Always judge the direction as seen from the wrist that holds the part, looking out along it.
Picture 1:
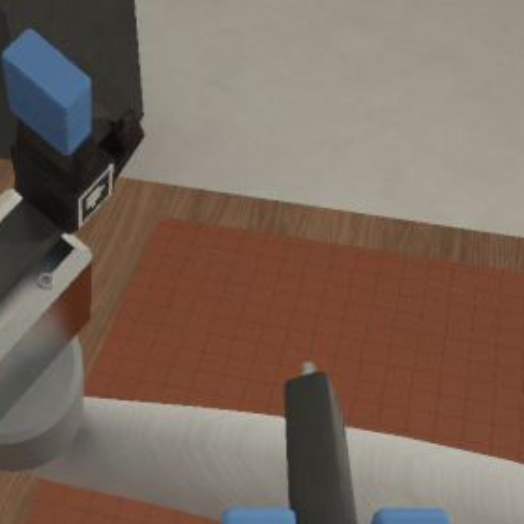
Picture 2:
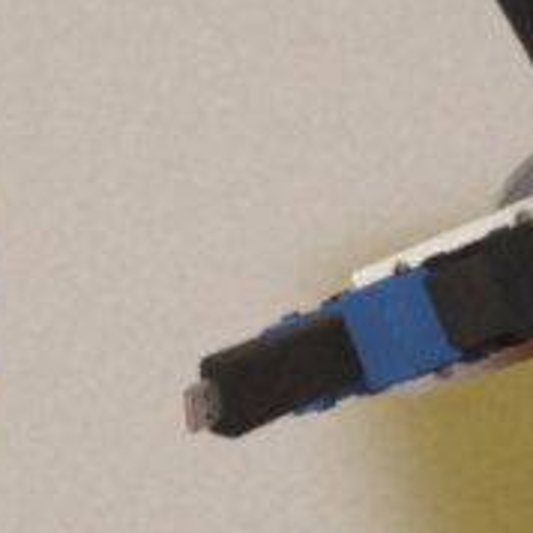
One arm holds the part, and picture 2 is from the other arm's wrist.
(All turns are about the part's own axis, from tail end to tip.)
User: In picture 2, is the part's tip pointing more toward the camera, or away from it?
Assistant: Toward
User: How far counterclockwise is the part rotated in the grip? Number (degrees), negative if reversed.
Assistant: 23
